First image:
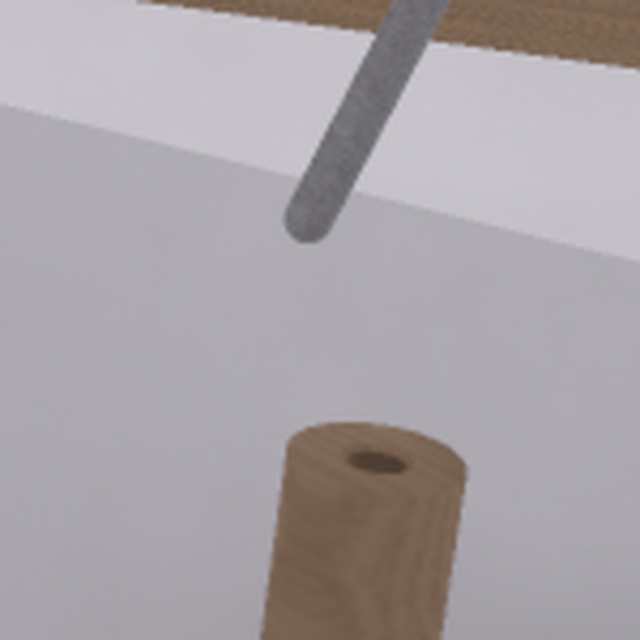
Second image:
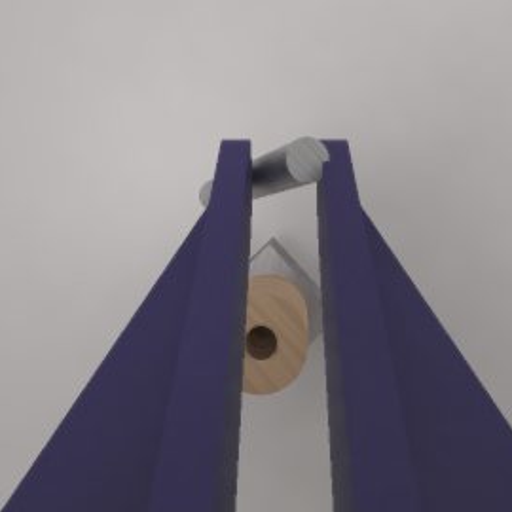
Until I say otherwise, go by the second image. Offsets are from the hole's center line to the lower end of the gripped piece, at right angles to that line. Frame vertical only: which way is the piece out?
Toward the top
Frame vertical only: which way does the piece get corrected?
Toward the bottom
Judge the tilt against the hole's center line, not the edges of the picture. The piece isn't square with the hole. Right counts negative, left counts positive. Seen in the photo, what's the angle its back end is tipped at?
-20°
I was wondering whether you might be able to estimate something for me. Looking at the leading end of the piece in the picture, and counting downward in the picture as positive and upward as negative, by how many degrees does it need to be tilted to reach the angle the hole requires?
-7°
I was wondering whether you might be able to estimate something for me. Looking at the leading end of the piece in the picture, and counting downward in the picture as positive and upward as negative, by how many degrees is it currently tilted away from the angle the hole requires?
+7°
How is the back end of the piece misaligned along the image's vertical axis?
Tilted up
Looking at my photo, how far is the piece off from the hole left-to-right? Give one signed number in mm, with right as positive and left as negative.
-8.4 mm
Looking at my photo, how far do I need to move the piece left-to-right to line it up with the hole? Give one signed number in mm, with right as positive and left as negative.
+8.4 mm
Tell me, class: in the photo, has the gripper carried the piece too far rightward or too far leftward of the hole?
It has carried it too far leftward.
